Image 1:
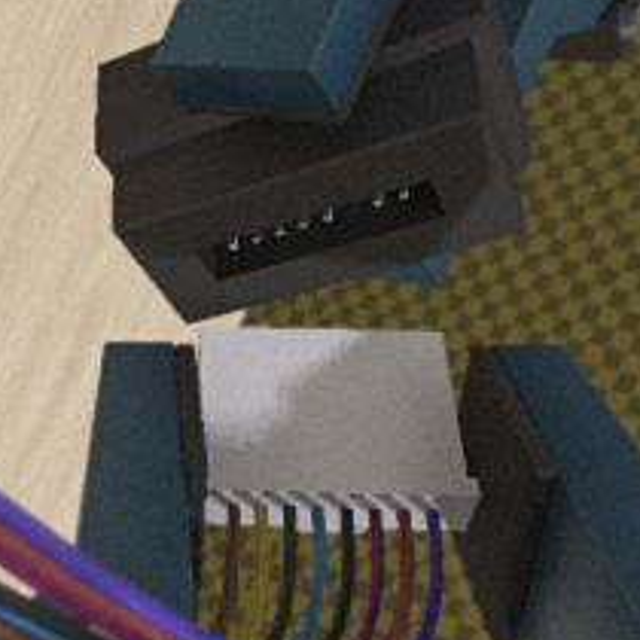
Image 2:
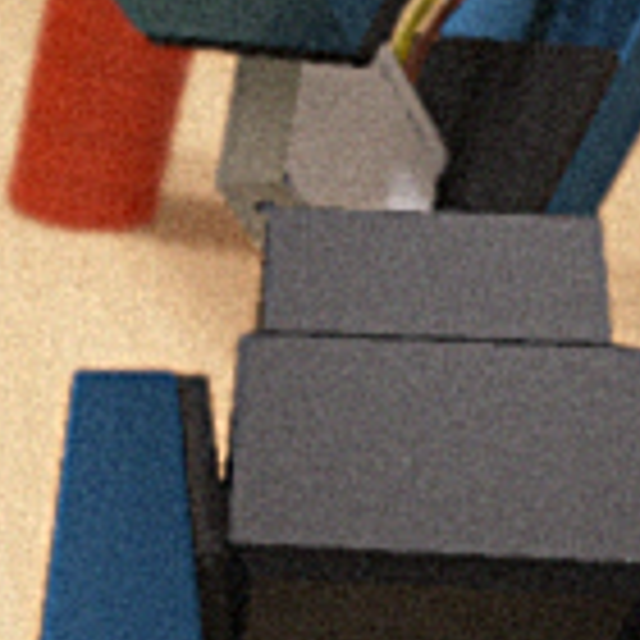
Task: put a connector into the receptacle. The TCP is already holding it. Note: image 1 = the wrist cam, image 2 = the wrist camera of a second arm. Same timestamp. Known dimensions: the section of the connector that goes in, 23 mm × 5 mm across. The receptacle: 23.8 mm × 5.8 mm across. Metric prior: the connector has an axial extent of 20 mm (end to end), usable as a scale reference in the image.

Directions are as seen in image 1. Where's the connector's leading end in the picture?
(316, 344)
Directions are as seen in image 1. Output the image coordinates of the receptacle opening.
(316, 234)
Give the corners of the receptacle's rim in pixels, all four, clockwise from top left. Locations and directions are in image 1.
(193, 251), (430, 179), (446, 215), (216, 282)
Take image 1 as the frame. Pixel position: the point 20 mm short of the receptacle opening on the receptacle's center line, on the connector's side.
(328, 406)
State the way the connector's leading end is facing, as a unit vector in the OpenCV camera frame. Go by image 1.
[0.06, -0.81, 0.59]
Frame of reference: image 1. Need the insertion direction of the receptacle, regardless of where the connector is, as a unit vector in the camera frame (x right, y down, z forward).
[0.06, -0.87, 0.49]
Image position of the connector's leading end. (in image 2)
(318, 283)
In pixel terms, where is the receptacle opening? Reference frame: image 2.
(390, 388)
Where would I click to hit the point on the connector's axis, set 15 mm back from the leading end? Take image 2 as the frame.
(344, 105)
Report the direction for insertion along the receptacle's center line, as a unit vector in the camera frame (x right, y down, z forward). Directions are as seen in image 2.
[-0.10, 0.89, -0.45]
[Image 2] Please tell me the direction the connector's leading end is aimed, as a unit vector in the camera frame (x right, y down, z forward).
[-0.20, 0.90, -0.39]
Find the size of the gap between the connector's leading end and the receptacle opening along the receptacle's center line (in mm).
9.7 mm
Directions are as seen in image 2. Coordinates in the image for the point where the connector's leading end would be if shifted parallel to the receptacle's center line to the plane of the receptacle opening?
(316, 403)
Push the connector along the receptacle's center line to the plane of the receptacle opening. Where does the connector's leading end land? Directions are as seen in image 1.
(311, 265)
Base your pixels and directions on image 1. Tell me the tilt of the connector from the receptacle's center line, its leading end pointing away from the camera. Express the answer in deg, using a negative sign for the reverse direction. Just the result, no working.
7
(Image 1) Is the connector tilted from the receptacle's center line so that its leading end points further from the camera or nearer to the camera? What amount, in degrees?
Further, 7 degrees
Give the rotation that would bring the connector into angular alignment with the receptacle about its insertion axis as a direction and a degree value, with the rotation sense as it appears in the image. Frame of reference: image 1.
anticlockwise 28 deg
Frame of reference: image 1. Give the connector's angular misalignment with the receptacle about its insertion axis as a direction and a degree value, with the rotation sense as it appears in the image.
clockwise 28 deg
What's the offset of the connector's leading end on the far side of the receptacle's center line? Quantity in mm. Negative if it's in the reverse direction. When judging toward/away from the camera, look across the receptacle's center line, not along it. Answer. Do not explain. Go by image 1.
4.9
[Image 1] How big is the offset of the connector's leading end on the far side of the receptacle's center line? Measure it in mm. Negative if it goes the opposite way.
4.9
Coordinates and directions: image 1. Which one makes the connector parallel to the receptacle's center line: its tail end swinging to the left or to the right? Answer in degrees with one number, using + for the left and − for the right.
1
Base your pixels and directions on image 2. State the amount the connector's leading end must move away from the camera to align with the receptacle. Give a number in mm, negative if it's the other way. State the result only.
-1.6
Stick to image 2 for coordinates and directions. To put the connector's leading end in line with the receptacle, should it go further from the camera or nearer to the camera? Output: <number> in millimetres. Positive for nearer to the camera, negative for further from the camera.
1.6
